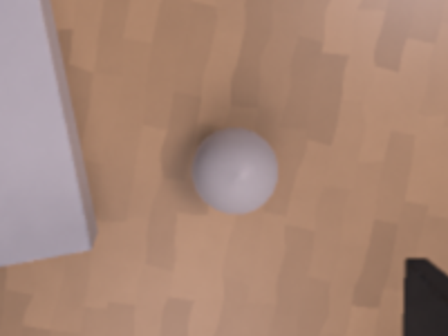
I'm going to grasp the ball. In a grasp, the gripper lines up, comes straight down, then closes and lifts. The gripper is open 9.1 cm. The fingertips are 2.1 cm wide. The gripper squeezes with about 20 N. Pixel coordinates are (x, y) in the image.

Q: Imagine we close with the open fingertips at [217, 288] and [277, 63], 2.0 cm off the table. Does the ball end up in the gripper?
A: Yes.
